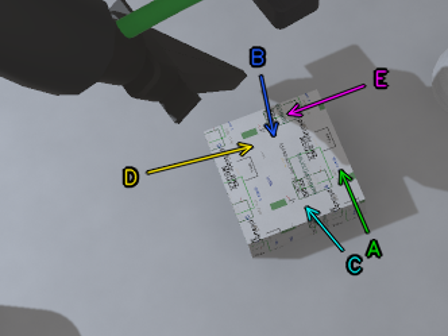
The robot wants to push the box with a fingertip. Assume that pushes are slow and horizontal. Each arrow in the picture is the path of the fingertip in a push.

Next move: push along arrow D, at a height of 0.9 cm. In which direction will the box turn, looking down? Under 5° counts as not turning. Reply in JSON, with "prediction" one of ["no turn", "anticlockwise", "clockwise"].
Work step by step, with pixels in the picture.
The push goes from [148, 172] to [250, 146].
In the picture, it goes mostly right.
The center of mass is at [285, 173].
The push's line passes above the center of mass.
Pushing right, above the center of mass, turns it clockwise.
Answer: {"prediction": "clockwise"}
